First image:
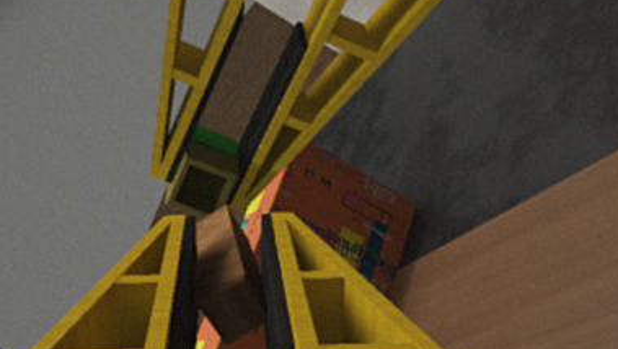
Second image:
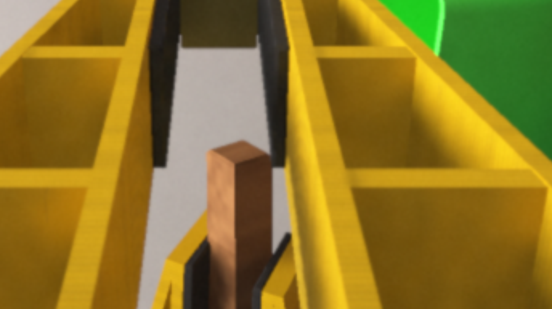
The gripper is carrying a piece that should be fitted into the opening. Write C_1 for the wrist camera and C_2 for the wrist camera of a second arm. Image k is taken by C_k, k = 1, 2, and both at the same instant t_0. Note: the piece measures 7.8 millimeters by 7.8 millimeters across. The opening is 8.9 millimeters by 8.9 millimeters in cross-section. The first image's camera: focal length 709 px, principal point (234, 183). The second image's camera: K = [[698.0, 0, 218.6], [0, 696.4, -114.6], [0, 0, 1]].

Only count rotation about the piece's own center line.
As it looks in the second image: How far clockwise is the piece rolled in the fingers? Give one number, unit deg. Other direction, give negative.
+31.1

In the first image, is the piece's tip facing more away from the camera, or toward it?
Away

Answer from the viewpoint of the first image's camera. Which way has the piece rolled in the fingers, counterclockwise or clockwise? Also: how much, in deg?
Counterclockwise, 31.1°
